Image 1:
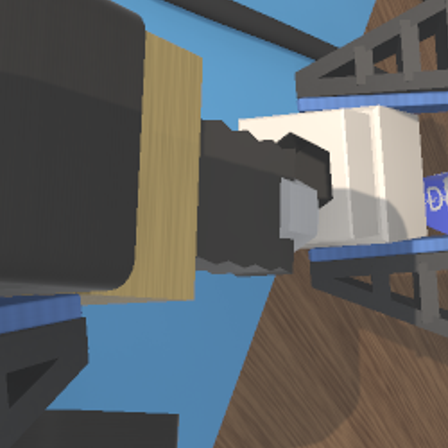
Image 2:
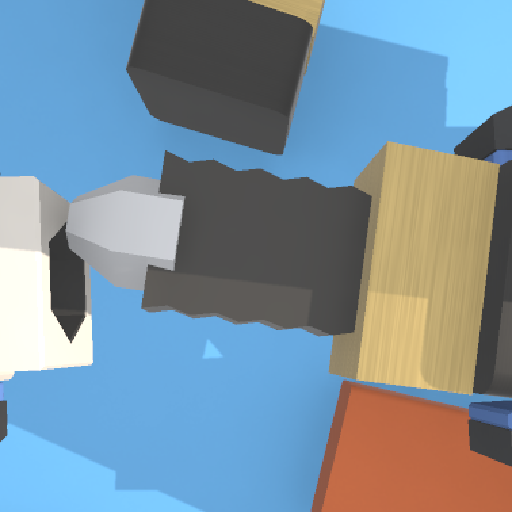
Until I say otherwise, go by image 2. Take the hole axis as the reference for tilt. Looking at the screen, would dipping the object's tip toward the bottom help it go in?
Yes
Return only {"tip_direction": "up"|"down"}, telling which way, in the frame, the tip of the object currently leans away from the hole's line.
{"tip_direction": "up"}
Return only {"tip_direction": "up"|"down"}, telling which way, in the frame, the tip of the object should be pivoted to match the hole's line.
{"tip_direction": "down"}
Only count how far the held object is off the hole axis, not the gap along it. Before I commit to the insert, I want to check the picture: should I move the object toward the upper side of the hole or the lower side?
Move it toward the lower side in the picture.
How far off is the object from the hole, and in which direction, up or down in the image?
7.3 mm up
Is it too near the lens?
Yes
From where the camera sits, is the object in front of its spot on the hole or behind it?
in front
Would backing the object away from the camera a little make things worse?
No
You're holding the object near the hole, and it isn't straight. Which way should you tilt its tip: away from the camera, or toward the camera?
away
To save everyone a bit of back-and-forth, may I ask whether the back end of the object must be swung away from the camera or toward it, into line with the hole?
Toward
